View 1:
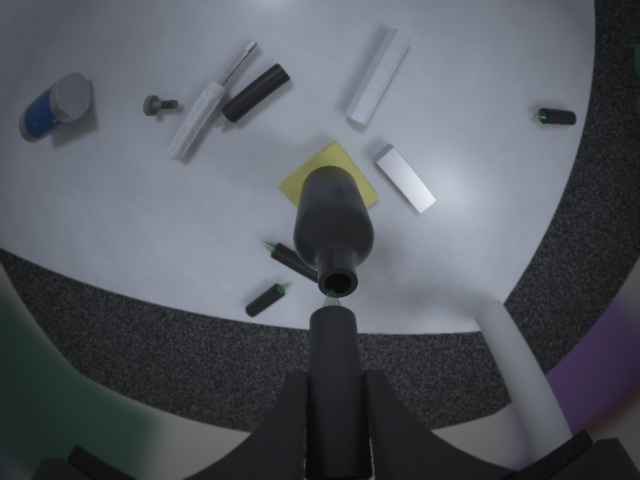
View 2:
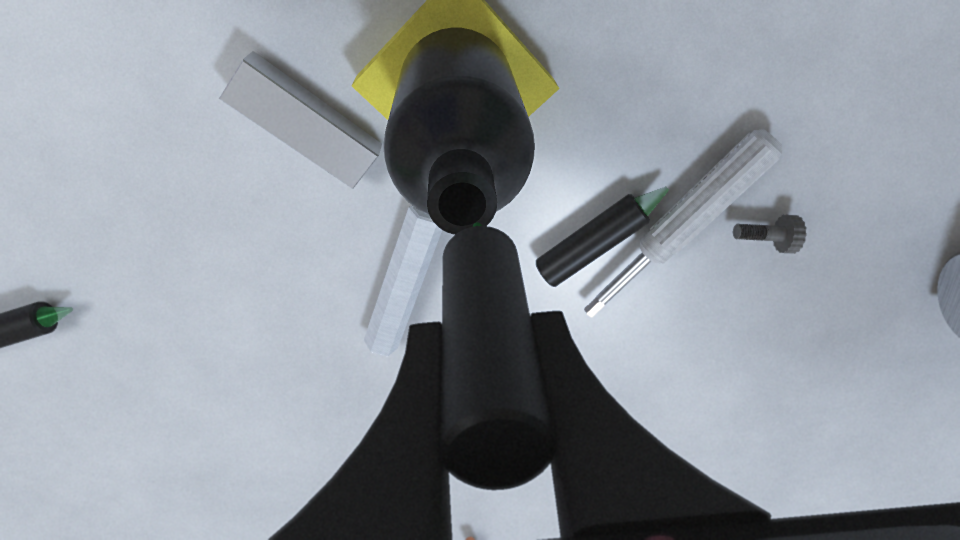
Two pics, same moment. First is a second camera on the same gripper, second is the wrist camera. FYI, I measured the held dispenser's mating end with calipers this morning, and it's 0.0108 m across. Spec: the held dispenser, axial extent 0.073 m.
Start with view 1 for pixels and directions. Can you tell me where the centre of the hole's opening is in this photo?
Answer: [338, 283]
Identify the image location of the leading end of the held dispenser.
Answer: [331, 291]
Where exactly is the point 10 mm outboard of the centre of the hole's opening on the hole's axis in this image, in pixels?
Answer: [339, 299]
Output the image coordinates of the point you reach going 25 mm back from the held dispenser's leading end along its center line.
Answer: [333, 340]
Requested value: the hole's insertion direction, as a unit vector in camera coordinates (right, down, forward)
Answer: [0.00, -0.53, 0.85]
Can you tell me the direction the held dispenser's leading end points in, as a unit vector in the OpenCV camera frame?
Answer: [0.00, -0.53, 0.85]
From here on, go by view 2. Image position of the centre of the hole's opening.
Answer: [462, 204]
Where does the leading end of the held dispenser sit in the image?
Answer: [477, 226]
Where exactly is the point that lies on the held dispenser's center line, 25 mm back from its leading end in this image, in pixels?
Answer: [482, 280]
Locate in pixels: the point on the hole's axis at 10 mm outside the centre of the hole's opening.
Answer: [463, 222]
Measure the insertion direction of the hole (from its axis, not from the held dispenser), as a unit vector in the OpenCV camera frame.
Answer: [-0.04, -0.52, 0.86]
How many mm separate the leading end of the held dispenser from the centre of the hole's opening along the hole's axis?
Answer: 7.6 mm
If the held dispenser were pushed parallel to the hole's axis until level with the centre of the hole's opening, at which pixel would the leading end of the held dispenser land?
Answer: [476, 212]
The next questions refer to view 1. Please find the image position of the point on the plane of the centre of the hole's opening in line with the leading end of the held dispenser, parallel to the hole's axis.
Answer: [330, 279]
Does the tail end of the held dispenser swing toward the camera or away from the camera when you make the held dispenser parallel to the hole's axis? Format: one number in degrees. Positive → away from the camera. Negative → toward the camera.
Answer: 0
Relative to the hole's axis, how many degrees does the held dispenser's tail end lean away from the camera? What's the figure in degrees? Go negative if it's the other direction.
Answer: 0
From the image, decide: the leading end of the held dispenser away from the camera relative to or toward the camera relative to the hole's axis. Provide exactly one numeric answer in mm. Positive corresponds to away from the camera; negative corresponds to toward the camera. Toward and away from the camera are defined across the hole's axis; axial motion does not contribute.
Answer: -2.9
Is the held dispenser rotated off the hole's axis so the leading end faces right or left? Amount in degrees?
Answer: 0°
